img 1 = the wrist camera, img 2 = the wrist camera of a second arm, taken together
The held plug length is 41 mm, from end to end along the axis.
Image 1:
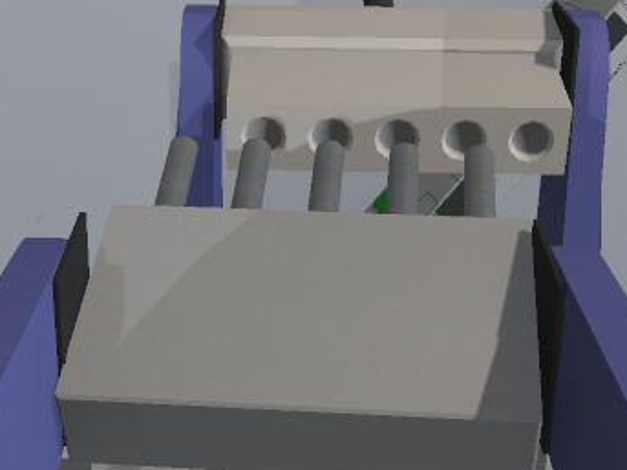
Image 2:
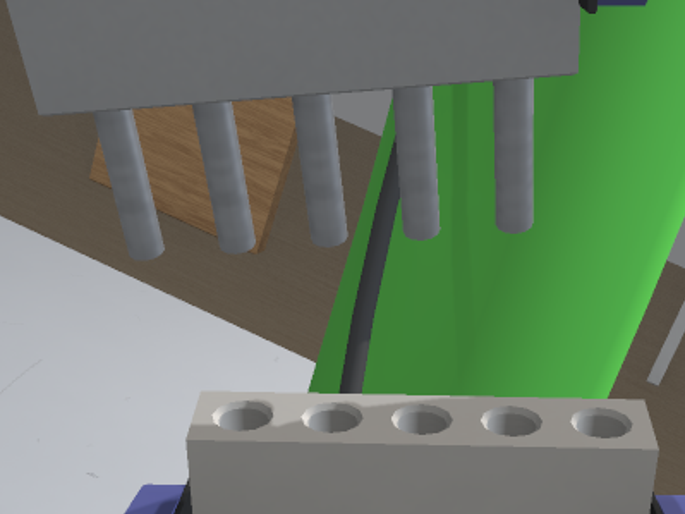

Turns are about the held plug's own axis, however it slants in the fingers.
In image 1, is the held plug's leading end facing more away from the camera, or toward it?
Away
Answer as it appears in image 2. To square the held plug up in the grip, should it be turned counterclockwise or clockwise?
Clockwise
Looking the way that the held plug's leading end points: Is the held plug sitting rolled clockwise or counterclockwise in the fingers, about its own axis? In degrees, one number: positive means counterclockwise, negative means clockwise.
2
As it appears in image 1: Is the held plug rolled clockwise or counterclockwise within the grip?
Counterclockwise
